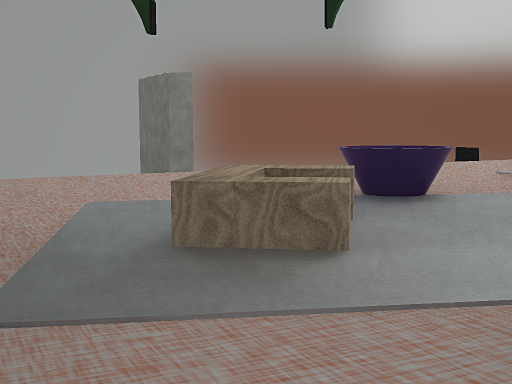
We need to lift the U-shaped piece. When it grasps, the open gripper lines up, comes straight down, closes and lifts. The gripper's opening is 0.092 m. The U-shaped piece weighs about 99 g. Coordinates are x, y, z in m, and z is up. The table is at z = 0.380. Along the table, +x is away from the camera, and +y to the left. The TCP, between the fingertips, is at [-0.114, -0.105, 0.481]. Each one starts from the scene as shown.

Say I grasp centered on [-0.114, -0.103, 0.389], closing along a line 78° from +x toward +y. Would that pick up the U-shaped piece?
Yes

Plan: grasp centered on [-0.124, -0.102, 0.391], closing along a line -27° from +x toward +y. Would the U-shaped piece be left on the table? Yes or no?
Yes

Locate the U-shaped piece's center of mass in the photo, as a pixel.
[263, 199]

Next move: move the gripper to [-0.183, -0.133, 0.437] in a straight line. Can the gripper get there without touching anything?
Yes.

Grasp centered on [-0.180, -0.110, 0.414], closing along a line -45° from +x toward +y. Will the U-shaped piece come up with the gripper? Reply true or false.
false

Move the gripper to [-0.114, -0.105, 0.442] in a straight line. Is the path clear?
Yes.

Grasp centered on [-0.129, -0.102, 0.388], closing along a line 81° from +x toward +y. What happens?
It's held firmly, and lifts cleanly.

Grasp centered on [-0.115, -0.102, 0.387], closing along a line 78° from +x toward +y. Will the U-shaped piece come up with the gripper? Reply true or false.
true

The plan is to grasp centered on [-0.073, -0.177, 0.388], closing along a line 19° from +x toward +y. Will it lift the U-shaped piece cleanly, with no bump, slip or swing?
No.

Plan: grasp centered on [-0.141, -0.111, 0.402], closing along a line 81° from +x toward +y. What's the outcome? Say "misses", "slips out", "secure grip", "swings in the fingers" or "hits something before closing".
secure grip
